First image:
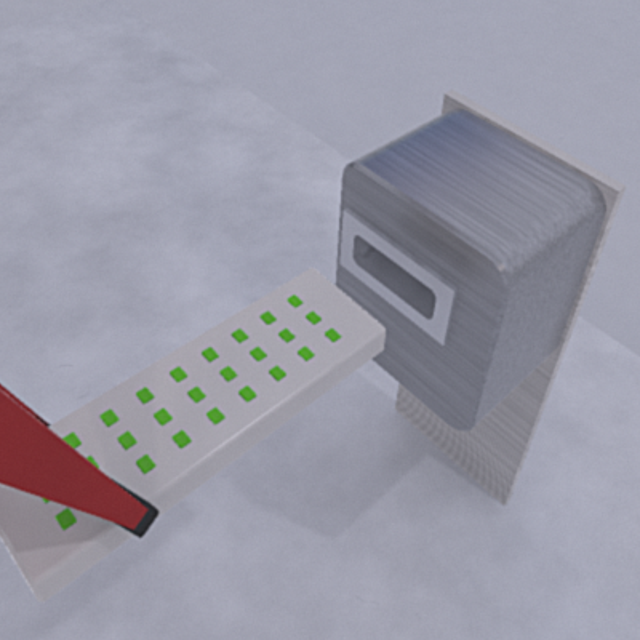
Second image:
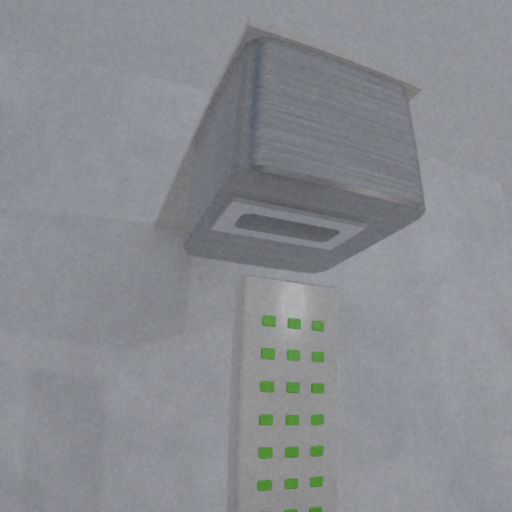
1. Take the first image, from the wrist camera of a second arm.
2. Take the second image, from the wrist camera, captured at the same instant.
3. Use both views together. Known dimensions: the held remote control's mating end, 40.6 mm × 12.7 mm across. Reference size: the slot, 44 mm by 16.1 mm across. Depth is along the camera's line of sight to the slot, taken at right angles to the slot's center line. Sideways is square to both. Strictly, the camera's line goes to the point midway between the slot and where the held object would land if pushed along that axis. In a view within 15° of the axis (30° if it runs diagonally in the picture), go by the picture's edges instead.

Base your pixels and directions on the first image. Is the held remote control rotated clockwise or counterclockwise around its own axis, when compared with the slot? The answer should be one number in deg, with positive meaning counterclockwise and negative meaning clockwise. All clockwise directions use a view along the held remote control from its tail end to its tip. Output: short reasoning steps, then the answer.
Across its tip, its midline runs from (314, 277) to (384, 337)
Matched to the slot, that would run from (314, 277) to (384, 337)
So it's rolled about 0°
So: 0
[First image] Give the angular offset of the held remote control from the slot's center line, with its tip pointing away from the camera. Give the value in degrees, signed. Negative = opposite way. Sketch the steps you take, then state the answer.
If it were straight, the held remote control would be seen about 61° from end-on
It's seen about 62° from end-on
Its tail end leans 62 - 61 = 1° farther from the camera, so its tip points closer to the camera
So: -1
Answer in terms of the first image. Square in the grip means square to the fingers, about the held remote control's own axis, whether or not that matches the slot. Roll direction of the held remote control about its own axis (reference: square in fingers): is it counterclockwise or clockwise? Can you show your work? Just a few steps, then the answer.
Across its tip, its midline runs from (314, 277) to (384, 337)
Square in the fingers, that would run from (317, 296) to (382, 317)
So it's rolled about 28° clockwise
So: clockwise
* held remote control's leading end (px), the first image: (348, 306)
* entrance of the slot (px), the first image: (392, 276)
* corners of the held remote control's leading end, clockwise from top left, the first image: (314, 268), (385, 328), (383, 347), (314, 286)
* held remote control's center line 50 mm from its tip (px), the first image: (237, 381)
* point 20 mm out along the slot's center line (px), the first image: (355, 301)
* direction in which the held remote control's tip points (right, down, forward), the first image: [0.71, -0.40, 0.58]
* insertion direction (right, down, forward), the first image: [0.70, -0.41, 0.59]
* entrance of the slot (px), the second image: (287, 229)
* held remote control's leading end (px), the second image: (287, 283)
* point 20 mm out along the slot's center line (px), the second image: (287, 275)
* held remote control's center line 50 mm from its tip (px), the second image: (284, 411)
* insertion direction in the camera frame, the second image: [0.00, -0.91, 0.40]
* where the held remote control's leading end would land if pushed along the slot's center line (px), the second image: (288, 228)
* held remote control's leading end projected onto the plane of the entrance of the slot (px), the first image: (392, 276)
